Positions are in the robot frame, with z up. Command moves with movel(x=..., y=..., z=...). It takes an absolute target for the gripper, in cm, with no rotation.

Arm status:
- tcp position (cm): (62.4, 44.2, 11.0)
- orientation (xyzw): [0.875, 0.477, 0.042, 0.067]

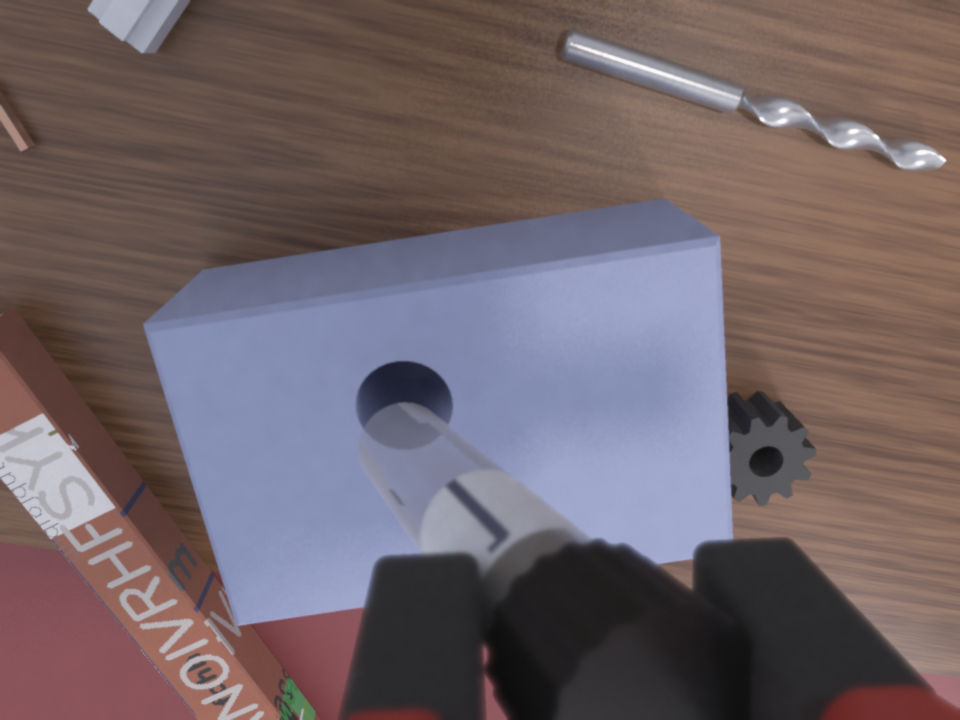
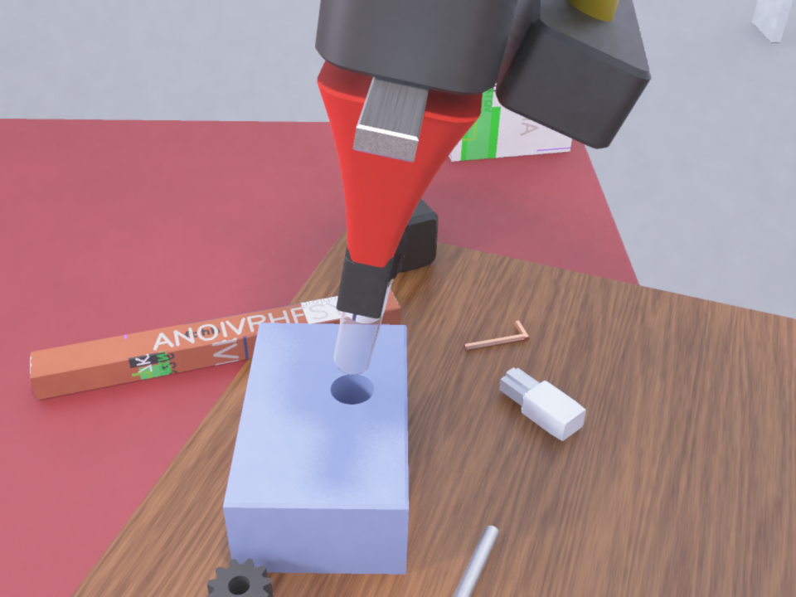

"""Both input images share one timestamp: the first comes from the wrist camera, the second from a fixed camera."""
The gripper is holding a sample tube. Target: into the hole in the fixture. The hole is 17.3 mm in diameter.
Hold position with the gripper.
movel(x=62.4, y=44.2, z=11.0)
